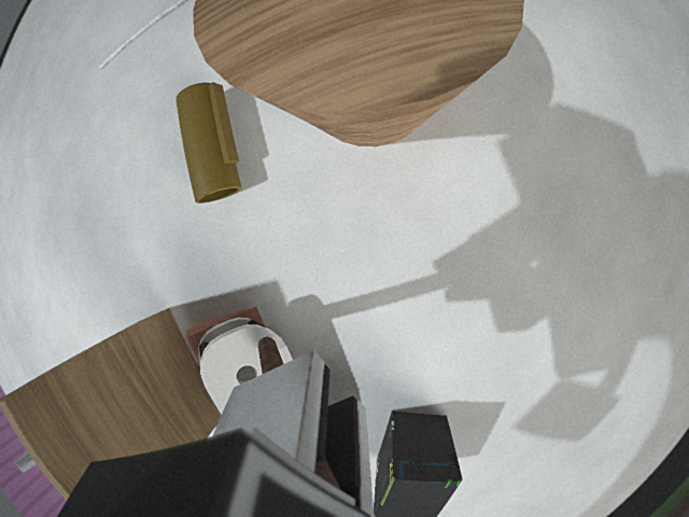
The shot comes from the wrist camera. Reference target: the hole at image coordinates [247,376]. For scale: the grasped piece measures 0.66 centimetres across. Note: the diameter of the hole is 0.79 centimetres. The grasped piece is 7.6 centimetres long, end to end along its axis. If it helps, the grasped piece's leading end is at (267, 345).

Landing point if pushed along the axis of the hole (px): (266, 345)

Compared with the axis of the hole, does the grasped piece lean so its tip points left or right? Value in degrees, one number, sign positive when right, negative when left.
11.6

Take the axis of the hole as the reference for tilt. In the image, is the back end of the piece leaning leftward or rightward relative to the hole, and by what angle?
Leftward, 11.6°
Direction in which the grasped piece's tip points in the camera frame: [-0.33, 0.01, 0.94]
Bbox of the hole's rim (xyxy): [236, 365, 258, 386]

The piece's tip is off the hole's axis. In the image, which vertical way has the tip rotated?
Up
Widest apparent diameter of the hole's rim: 22 px
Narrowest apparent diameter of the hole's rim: 21 px

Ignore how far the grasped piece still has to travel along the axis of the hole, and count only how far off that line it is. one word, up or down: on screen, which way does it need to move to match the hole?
down

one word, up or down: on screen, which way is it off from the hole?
up

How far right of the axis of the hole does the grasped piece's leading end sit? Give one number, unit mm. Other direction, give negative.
7.5

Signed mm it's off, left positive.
-7.5 mm
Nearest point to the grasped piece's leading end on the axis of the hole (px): (247, 377)
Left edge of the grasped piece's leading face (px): (257, 345)
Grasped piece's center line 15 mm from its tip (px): (270, 359)
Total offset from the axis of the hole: 13.3 mm
